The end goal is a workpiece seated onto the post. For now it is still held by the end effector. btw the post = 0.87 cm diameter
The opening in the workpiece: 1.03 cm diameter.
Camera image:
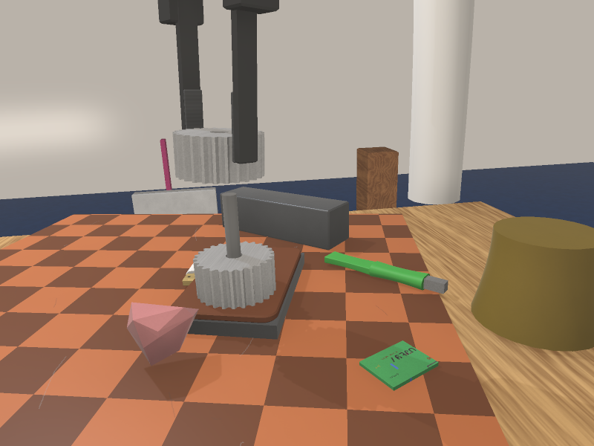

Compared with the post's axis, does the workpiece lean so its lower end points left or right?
Left

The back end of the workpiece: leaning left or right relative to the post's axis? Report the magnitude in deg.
Right, 3°

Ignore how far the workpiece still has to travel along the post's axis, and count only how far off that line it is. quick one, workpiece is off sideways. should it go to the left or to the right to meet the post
to the right

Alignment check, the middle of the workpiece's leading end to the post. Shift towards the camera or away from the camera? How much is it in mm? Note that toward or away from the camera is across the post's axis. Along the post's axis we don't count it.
Unclear from this view: somewhere between 3 mm away and 14 mm away. A closer look or another angle would help.

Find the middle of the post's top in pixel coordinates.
(229, 194)

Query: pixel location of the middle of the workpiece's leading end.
(220, 174)

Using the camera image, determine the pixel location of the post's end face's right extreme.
(236, 193)

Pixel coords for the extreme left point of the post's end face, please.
(221, 194)

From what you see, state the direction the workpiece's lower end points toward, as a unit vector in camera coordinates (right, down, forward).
[-0.02, 0.95, 0.31]

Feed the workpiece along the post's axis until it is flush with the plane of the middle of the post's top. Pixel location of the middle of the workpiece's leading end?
(222, 196)

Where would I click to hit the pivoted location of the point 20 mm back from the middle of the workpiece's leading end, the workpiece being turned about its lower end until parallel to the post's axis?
(217, 139)

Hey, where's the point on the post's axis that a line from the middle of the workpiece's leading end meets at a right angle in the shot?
(227, 172)
